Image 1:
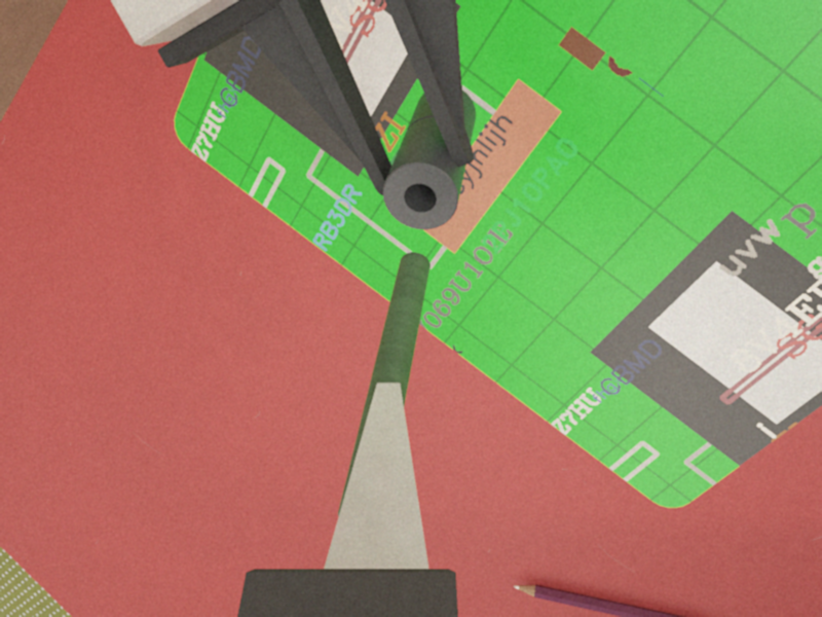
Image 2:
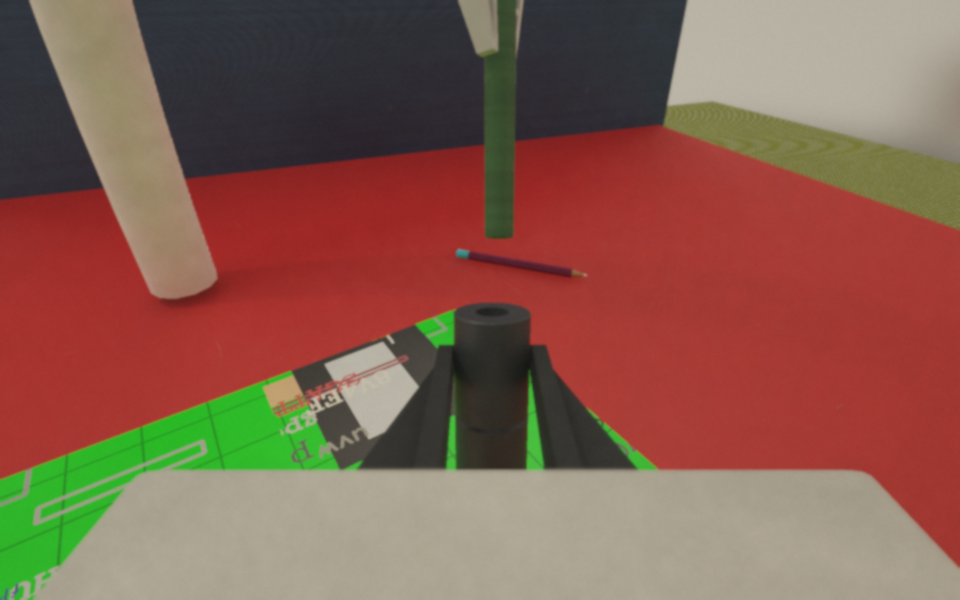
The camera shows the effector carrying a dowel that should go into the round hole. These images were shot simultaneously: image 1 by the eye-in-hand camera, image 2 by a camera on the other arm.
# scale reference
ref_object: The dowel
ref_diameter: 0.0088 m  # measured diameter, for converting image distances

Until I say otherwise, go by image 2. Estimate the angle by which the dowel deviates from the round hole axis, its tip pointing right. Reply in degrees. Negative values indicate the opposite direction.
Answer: 0
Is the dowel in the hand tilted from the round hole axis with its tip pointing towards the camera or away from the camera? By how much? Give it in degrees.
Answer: 3° towards
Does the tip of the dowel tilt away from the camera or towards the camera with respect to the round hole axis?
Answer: towards
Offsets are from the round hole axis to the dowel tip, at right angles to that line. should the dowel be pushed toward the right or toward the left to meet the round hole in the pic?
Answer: toward the left
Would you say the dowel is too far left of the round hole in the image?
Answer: No
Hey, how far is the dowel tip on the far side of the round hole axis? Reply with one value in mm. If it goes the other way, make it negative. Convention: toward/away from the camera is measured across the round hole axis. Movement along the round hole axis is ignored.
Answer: 9
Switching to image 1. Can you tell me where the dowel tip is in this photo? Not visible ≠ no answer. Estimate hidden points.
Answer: [415, 262]
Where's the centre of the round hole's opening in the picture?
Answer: [420, 198]
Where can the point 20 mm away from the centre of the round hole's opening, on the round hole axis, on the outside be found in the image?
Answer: [408, 235]
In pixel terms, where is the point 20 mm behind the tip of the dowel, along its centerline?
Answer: [404, 311]
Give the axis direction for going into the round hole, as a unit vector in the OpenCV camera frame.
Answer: [0.17, -0.65, 0.74]
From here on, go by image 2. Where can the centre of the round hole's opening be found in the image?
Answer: [492, 311]
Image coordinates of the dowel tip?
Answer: [499, 238]
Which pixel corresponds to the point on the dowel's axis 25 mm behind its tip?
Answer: [499, 150]
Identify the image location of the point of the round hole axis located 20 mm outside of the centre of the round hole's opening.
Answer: [492, 243]
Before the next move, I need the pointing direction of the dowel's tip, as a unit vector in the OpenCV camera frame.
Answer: [0.00, 0.98, 0.20]
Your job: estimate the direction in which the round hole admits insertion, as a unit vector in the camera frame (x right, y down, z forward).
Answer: [0.00, 0.97, 0.25]
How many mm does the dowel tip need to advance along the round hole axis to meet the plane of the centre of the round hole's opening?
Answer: 20 mm
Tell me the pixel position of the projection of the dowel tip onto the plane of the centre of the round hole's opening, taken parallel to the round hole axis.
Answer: [498, 304]
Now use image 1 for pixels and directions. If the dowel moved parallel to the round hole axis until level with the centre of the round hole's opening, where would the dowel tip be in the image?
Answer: [426, 223]
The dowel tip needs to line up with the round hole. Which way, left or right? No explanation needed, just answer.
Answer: left
